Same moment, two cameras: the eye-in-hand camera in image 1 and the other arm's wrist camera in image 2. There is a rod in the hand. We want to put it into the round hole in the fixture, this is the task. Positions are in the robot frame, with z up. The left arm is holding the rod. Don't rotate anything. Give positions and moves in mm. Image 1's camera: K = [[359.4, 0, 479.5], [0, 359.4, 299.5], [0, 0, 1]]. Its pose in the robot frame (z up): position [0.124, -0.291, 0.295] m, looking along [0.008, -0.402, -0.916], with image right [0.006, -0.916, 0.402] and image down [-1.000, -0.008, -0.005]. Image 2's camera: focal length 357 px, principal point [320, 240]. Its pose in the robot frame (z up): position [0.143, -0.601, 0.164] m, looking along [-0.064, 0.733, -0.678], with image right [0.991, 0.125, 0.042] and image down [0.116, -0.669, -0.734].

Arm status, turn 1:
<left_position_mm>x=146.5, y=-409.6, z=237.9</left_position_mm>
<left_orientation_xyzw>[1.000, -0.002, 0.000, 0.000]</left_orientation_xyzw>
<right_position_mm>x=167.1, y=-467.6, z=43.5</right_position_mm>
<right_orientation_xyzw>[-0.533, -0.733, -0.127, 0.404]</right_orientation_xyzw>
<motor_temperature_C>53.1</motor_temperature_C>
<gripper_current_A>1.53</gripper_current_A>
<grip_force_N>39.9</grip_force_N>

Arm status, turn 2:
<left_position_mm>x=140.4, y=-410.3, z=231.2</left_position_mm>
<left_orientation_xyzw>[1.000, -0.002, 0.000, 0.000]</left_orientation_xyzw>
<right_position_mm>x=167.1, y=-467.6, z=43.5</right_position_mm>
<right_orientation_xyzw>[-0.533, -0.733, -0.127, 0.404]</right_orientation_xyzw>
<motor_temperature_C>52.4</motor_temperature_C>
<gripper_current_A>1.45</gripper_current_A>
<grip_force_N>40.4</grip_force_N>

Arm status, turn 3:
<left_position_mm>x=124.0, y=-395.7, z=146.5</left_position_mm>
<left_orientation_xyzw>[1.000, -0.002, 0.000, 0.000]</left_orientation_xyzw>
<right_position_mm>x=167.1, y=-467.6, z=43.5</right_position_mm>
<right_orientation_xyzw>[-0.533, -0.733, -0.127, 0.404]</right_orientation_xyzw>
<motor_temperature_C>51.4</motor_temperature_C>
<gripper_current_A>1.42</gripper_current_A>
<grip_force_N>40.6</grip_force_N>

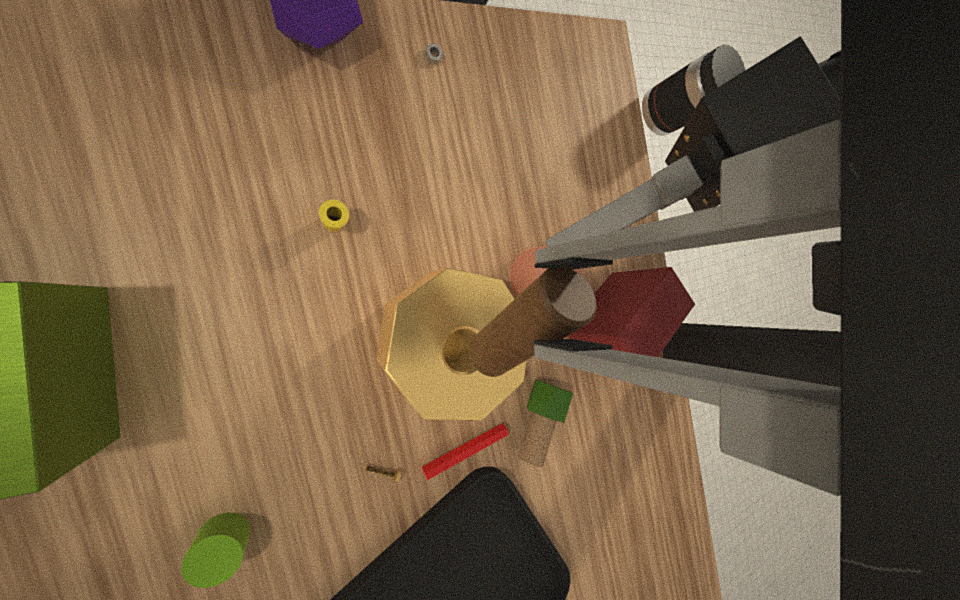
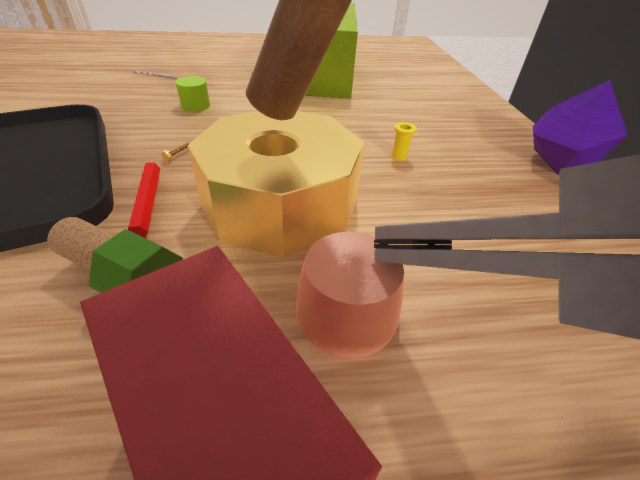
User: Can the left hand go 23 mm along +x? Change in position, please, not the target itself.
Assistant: x=23.0, y=0.0, z=0.0
